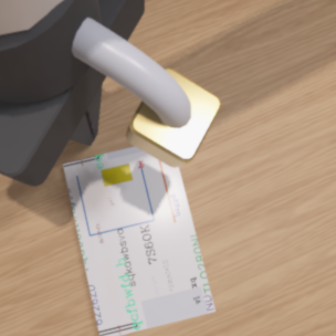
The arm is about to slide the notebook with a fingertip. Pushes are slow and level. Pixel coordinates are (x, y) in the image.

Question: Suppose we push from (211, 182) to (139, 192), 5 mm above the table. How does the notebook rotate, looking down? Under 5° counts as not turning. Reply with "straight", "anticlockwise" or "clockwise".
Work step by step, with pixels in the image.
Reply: In the image, it goes mostly left.
The center of mass is at (137, 235).
The push's line passes above the center of mass.
Pushing left, above the center of mass, turns it counterclockwise.
Answer: anticlockwise
